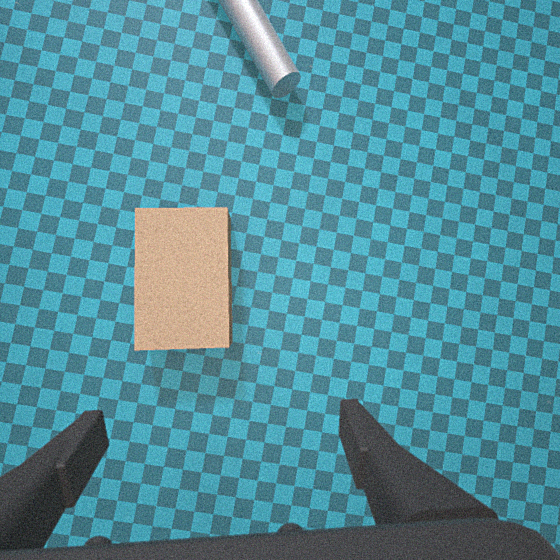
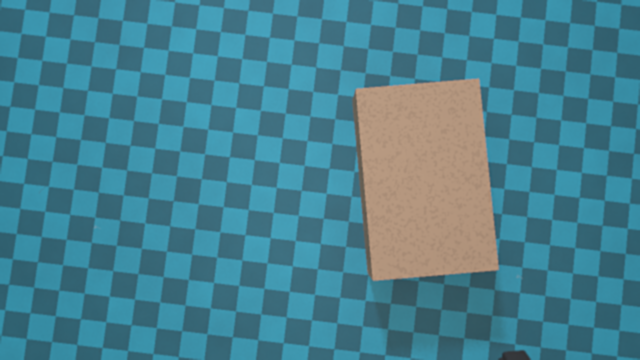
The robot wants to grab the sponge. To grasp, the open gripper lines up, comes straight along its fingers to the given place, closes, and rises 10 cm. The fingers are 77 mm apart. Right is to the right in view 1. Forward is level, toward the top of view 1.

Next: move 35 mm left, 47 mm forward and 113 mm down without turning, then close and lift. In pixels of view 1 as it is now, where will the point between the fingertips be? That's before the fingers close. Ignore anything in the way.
[192, 290]

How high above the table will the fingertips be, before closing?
9 mm

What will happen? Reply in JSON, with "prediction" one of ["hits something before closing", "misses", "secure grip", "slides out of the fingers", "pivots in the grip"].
{"prediction": "secure grip"}
